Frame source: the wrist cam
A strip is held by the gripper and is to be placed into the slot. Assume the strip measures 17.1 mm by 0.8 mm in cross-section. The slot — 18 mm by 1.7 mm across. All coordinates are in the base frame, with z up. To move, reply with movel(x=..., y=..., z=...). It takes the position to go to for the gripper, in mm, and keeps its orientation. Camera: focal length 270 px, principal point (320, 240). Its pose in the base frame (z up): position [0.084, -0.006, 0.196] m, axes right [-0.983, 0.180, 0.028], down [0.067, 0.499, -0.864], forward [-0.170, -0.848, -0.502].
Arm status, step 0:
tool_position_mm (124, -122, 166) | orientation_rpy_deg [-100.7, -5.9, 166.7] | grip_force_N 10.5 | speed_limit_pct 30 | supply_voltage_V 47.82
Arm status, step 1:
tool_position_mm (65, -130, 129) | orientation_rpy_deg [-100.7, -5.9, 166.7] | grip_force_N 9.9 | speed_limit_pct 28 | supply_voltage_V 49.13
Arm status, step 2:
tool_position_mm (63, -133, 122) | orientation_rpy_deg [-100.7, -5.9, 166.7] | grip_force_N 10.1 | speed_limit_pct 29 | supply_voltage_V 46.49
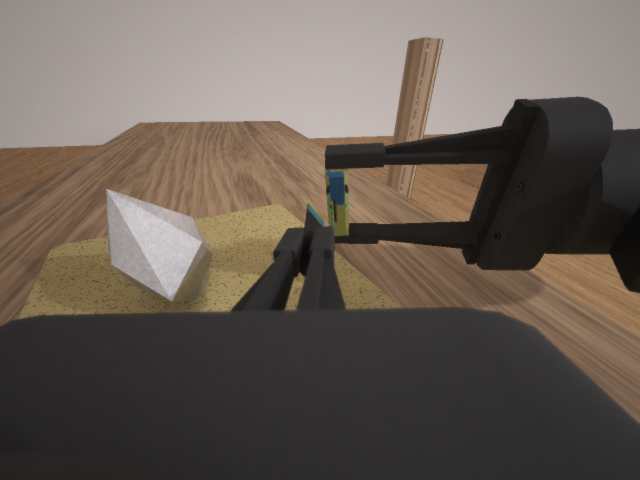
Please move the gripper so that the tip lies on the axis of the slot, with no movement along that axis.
movel(x=51, y=-131, z=120)

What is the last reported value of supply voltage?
46.49 V
